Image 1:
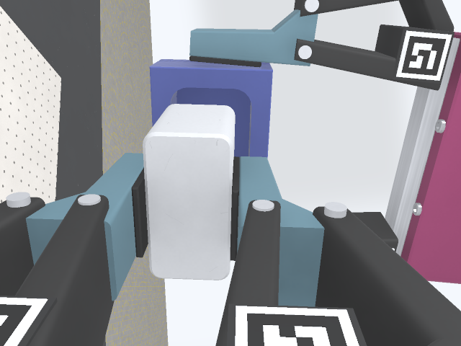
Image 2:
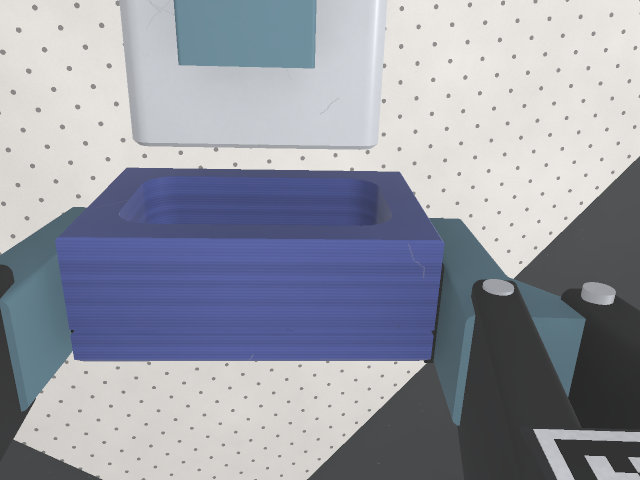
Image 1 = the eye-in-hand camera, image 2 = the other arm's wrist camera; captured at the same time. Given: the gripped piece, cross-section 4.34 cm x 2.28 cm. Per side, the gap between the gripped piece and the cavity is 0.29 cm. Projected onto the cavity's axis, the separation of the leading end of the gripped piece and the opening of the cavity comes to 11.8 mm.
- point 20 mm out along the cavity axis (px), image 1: (206, 176)
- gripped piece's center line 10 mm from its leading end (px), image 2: (258, 81)
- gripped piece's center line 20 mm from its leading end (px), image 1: (194, 191)
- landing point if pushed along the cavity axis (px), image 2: (260, 194)
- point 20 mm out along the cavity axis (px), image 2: (258, 93)
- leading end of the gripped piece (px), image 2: (259, 135)
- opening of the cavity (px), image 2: (259, 198)
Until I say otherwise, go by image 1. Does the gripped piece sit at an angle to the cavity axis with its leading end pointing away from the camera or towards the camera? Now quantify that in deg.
0°
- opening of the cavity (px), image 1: (210, 155)
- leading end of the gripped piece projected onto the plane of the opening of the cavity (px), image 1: (203, 155)
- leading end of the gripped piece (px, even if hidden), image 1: (200, 167)
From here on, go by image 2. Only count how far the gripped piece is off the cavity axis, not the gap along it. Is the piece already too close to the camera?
No
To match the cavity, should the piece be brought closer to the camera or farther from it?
Closer
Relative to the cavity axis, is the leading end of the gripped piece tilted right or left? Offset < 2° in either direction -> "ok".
ok
